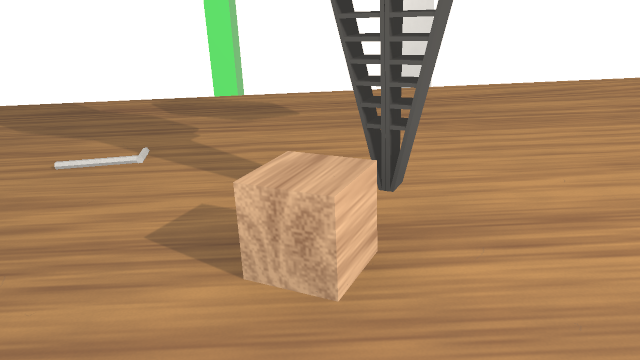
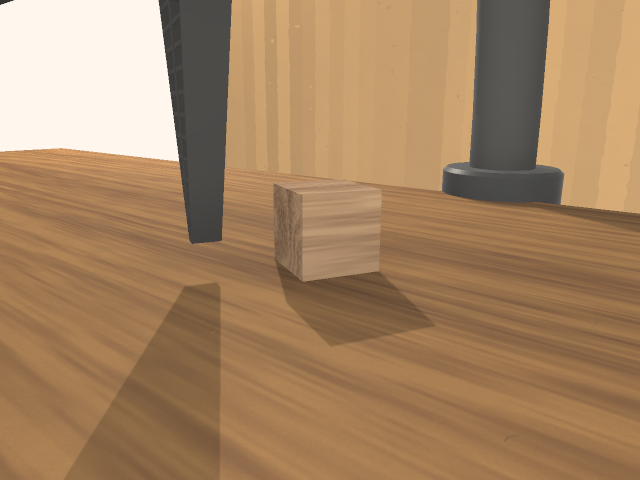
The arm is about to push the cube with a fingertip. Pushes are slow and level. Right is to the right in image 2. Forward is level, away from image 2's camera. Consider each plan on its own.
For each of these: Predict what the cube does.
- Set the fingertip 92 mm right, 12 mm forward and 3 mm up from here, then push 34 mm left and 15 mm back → It slides, and turns clockwise by about 25° (seen from above).
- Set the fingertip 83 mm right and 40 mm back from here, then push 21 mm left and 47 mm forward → It slides, and turns counterclockwise by about 20° (seen from above).
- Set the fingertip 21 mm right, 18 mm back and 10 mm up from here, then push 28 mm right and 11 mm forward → It slides, and turns counterclockwise by about 25° (seen from above).
